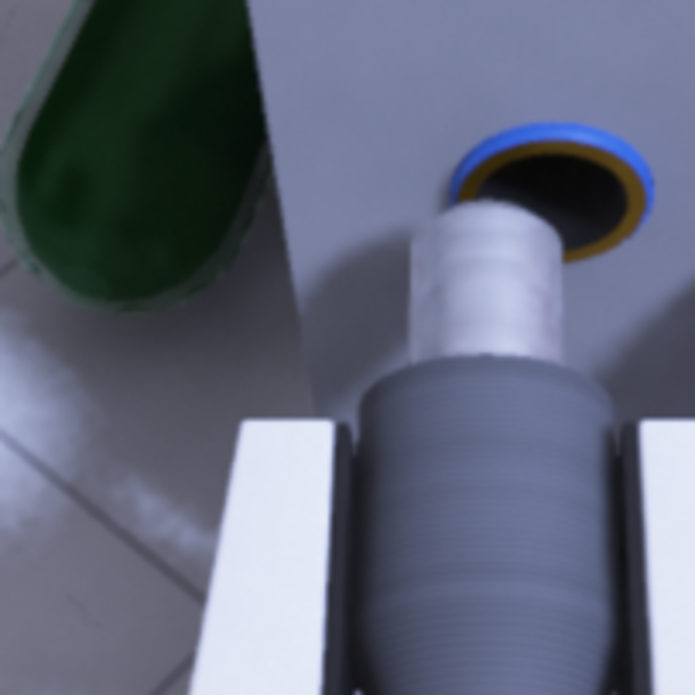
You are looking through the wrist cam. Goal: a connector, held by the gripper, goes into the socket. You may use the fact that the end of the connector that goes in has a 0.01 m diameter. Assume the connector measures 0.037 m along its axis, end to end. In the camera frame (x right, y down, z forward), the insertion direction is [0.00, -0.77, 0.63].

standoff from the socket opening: 3.1 mm
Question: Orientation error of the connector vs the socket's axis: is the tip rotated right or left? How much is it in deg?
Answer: 0°
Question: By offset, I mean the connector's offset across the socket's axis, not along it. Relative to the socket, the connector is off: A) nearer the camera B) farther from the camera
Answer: A
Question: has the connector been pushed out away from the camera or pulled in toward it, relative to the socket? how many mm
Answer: pulled in toward the camera, 1.0 mm
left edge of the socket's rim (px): (474, 204)
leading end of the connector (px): (486, 229)
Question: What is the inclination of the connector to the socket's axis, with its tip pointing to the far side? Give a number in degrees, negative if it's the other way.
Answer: -7
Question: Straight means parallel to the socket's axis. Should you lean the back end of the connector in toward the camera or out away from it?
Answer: toward
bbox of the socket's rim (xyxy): [475, 152, 628, 252]
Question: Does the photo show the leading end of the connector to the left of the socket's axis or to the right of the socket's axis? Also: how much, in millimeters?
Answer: left, 4.5 mm
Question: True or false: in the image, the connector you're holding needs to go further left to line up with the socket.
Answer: False
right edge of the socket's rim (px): (628, 203)
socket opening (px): (551, 203)
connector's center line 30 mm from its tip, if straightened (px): (484, 634)
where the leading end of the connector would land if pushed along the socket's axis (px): (486, 194)
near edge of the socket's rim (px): (552, 152)
